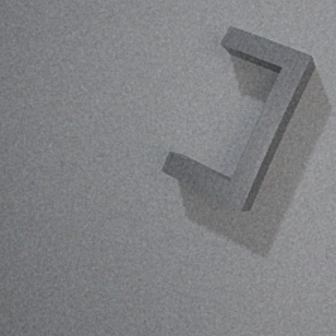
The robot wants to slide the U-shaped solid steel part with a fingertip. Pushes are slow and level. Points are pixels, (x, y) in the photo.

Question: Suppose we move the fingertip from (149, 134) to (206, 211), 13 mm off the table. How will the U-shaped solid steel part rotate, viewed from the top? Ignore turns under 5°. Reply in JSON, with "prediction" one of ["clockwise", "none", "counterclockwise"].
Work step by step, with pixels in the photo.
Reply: In the photo, it goes mostly down.
The center of mass is at (249, 122).
The push's line passes left of the center of mass.
Pushing down, left of the center of mass, turns it counterclockwise.
Answer: {"prediction": "counterclockwise"}
